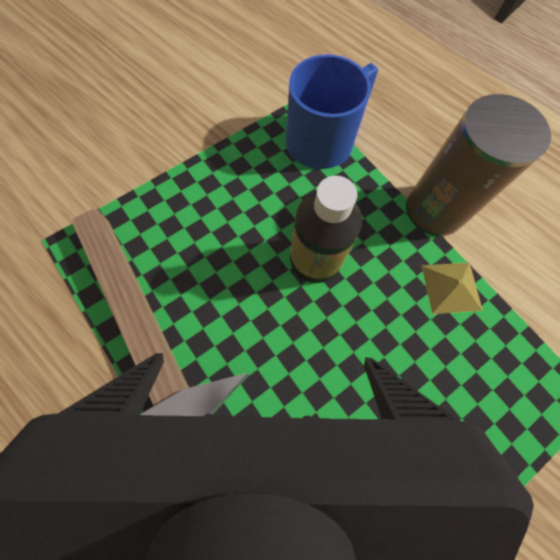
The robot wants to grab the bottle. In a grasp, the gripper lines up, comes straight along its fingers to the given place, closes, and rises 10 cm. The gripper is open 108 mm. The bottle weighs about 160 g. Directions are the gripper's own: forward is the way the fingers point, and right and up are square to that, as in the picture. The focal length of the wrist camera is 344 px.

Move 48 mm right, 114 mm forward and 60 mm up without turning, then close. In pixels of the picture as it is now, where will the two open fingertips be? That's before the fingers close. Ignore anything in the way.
(263, 211) and (399, 215)

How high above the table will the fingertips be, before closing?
90 mm

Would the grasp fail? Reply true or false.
false
